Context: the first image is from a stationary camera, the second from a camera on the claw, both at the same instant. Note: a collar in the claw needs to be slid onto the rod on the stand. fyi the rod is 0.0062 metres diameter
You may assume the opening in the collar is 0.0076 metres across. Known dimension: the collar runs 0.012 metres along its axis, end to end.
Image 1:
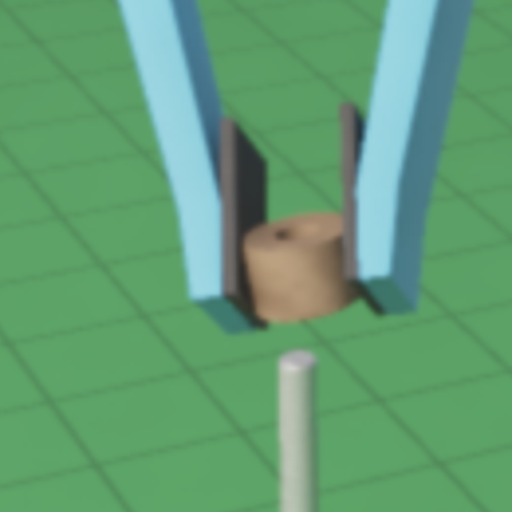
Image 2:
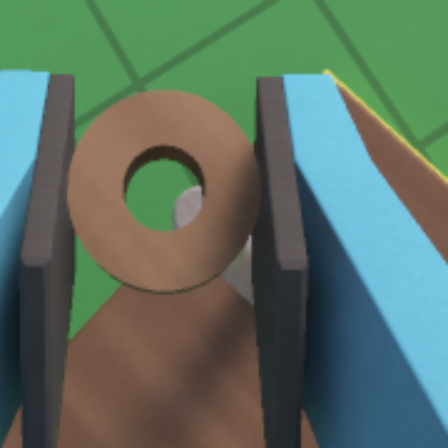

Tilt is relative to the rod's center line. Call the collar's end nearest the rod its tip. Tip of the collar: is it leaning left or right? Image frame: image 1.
Right.
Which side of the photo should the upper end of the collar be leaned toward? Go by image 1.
The right.
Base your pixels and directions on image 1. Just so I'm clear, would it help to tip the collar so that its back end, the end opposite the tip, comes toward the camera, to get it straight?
Yes
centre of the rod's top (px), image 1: (297, 358)
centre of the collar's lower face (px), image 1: (310, 302)
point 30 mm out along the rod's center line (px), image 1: (294, 190)
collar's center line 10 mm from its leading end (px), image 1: (299, 244)
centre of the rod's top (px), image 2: (200, 215)
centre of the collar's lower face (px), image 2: (164, 199)
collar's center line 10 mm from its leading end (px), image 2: (164, 190)
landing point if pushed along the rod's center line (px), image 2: (180, 215)
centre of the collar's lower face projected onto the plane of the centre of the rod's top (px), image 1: (310, 359)
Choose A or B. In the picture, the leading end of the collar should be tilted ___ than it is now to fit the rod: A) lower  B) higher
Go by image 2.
A
